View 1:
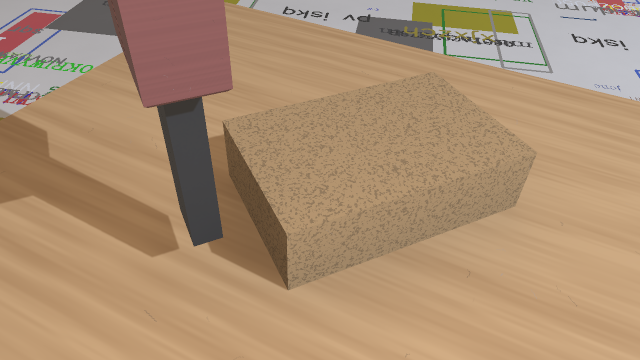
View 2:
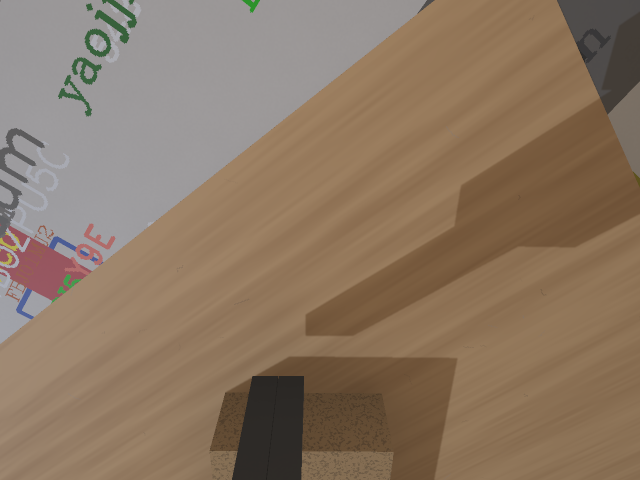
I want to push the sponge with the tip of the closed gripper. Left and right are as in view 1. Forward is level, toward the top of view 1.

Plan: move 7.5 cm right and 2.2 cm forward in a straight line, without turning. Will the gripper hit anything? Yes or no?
Yes
